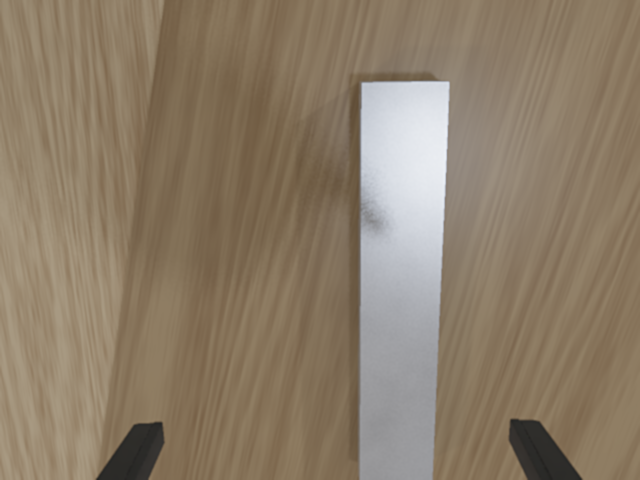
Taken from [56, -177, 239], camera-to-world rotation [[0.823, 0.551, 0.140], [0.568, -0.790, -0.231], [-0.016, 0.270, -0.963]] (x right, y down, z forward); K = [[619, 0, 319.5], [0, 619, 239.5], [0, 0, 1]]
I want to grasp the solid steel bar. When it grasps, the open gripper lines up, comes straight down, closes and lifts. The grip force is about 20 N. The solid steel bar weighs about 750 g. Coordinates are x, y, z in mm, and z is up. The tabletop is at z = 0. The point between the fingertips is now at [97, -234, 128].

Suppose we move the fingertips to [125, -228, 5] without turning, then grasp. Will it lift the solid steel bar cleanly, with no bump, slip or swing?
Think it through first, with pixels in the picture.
Open fingertips: [311, 280] and [487, 277]
Their height above the table: 5 mm
Way in: clear.
The fingers overlap it by 14 mm from their tips.
Width at the pads: 29 mm
Once gripped, the pads press on it head-on.
Weight: about 750 g
Center of mass: [397, 296], 6 mm horizontally from the middle of where it's gripped
The pads can hold that.
Answer: Yes.
